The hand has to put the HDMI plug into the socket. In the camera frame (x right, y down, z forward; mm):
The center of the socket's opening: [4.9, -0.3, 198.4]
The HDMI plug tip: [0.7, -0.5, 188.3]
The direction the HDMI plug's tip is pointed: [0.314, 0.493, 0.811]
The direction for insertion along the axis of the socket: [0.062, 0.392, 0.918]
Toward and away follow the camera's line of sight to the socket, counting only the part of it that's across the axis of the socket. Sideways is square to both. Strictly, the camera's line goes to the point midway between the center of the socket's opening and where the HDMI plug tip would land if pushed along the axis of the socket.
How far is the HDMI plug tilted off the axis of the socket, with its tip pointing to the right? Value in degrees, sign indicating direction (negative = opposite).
14
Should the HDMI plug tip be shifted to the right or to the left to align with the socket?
Right
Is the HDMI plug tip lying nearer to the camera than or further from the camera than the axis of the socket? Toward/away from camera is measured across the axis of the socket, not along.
Nearer
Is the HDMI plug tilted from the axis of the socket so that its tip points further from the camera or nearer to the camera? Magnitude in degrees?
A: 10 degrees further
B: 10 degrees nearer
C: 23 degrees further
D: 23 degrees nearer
B
